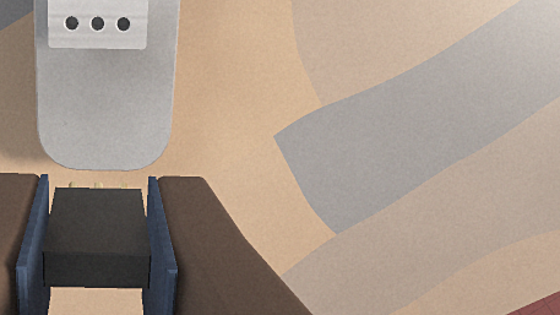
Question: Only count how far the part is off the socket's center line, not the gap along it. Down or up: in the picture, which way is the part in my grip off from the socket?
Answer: down

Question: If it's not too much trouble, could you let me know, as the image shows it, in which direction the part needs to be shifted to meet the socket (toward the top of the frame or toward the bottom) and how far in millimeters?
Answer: Toward the top of the frame, 30.4 mm
